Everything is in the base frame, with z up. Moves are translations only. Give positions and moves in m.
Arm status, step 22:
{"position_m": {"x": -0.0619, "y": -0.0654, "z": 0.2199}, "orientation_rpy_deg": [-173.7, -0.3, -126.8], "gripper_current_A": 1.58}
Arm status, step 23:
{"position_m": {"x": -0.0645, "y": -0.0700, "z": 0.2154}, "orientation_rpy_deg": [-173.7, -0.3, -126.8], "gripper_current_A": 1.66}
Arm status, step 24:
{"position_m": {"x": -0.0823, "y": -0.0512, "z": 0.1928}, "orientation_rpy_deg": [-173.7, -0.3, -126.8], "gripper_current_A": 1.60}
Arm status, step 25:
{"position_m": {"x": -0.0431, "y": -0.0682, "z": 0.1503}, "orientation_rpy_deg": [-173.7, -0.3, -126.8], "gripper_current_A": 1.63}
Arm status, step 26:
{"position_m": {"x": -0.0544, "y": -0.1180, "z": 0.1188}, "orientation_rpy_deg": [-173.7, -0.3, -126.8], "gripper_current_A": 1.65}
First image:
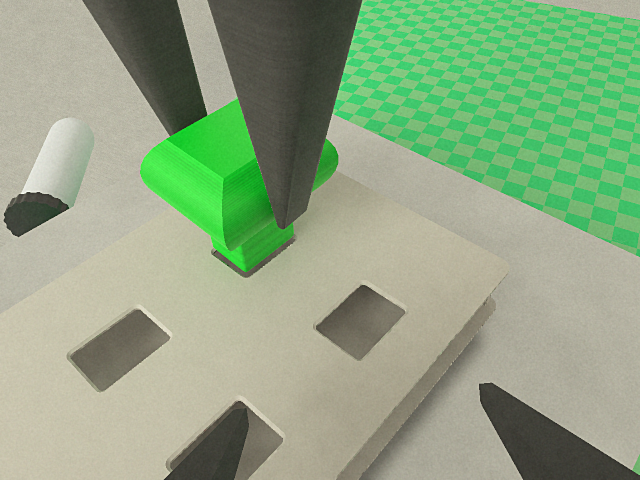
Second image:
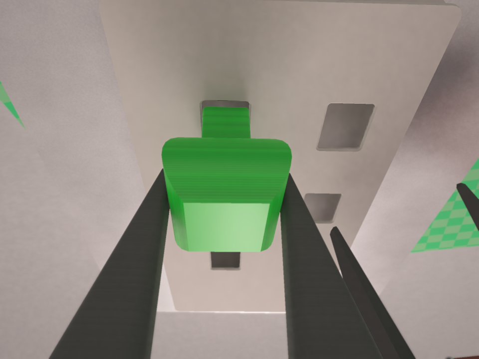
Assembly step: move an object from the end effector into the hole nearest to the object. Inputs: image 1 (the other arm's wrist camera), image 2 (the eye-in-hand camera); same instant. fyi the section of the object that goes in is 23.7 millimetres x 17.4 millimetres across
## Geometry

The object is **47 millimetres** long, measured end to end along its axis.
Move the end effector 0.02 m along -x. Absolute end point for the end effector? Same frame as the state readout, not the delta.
{"x": -0.0744, "y": -0.1180, "z": 0.1188}

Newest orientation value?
[-173.7, -0.3, -126.8]
